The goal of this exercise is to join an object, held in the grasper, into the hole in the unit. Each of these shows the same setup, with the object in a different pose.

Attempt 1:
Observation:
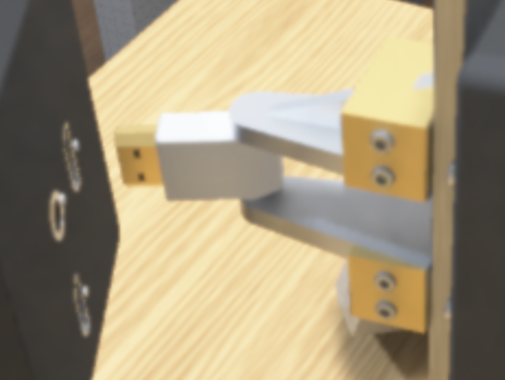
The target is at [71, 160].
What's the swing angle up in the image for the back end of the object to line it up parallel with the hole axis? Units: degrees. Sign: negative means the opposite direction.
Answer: 0
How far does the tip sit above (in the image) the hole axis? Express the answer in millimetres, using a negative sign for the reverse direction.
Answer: 0.0
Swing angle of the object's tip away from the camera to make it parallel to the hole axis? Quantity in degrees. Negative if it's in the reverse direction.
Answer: 0
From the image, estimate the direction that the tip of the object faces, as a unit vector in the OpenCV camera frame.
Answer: [-1.00, 0.02, 0.04]

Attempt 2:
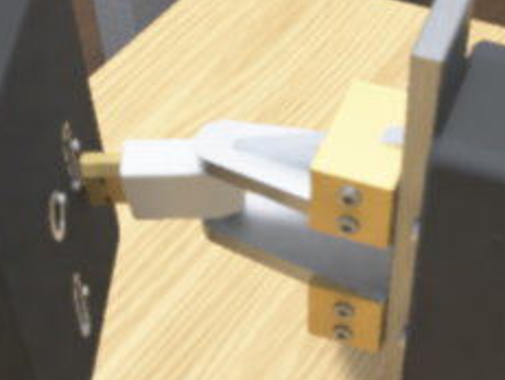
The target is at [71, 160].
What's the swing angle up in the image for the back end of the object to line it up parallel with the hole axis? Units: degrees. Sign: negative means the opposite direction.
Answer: 0
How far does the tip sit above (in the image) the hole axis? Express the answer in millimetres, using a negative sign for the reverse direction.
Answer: -4.7
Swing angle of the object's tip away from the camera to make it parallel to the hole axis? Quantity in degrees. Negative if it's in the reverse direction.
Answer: 0
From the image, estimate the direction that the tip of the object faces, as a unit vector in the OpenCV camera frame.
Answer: [-1.00, 0.02, 0.04]

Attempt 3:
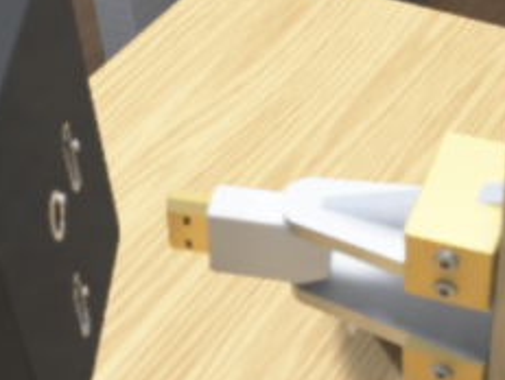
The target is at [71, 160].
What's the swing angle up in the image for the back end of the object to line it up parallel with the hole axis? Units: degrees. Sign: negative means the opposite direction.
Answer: 9
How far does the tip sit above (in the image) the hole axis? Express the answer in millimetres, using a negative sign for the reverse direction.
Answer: -13.3
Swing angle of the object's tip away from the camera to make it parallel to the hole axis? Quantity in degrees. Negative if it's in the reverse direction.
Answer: -4
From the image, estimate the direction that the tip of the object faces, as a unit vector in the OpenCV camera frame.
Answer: [-0.99, -0.15, 0.09]

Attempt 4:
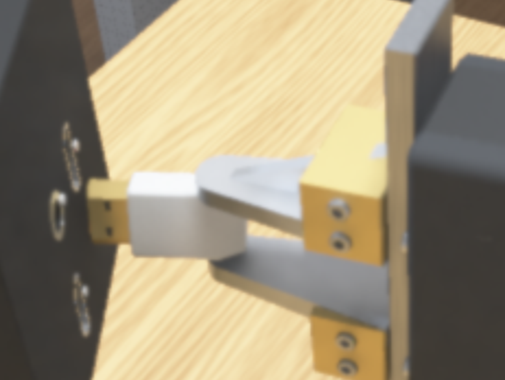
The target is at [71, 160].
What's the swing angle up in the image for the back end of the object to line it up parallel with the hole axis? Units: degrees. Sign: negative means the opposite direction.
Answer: 3
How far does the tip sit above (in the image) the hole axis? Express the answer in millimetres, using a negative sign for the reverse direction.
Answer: -11.2
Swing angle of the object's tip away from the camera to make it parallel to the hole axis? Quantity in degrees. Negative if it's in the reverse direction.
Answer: 2
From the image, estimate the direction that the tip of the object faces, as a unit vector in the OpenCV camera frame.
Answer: [-1.00, -0.03, -0.01]

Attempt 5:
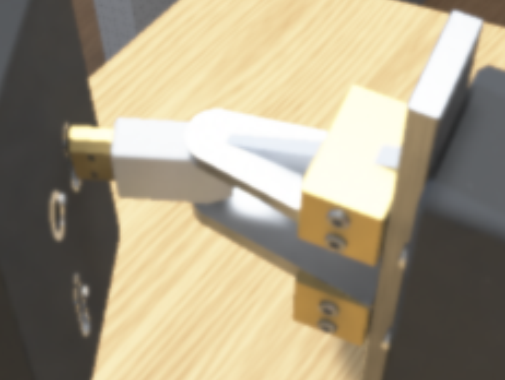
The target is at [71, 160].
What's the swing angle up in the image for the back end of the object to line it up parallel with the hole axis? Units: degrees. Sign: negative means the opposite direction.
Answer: 5
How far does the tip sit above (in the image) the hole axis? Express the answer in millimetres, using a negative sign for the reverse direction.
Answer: 0.9
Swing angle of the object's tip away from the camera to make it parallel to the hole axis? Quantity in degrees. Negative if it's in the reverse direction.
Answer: 4
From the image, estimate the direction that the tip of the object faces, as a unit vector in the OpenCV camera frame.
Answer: [-1.00, -0.06, -0.04]

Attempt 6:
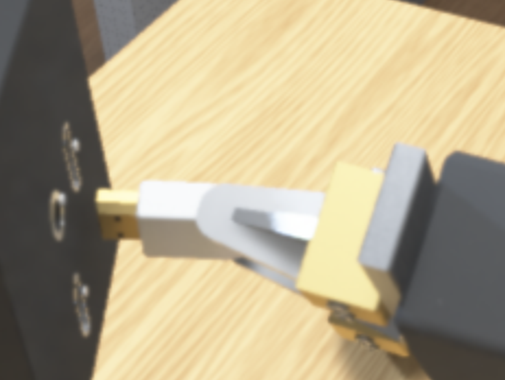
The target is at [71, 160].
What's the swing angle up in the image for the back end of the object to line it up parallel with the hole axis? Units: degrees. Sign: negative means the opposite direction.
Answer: 4
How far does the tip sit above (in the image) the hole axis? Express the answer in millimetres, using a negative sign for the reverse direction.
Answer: -12.2
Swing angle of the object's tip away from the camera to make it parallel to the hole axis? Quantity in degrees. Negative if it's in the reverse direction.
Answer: 3
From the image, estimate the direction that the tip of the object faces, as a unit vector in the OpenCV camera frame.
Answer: [-1.00, -0.04, -0.02]

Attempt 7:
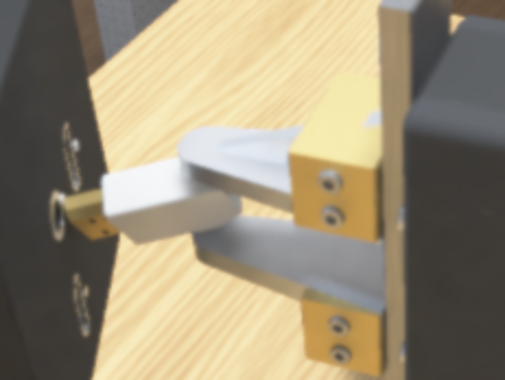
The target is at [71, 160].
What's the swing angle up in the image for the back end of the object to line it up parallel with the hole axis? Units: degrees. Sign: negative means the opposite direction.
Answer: -11
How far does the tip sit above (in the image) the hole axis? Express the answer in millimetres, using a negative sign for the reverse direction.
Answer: -12.5
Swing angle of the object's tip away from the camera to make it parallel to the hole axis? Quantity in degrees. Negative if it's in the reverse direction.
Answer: -10
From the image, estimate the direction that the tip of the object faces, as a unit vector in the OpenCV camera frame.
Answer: [-0.95, 0.19, 0.23]
